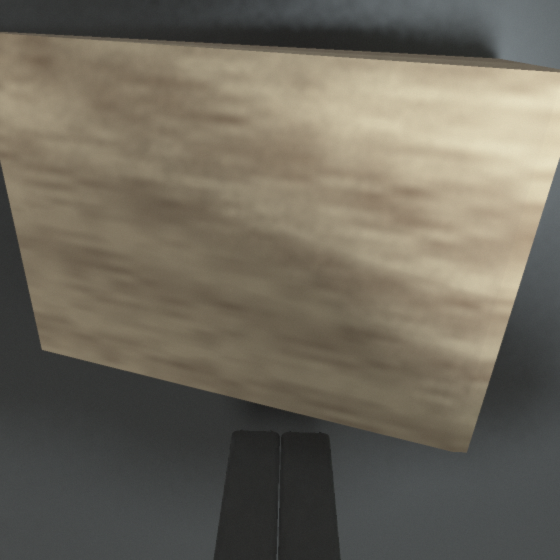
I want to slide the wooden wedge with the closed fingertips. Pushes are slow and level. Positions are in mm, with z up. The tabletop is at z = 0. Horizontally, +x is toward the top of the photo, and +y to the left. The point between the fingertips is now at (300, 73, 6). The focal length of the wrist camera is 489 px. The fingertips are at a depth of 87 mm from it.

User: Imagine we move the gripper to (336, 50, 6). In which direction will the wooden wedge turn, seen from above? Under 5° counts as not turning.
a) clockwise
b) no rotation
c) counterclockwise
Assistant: c

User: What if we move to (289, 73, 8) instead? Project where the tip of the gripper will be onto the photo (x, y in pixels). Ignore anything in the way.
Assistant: (275, 503)

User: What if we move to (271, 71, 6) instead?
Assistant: (289, 551)
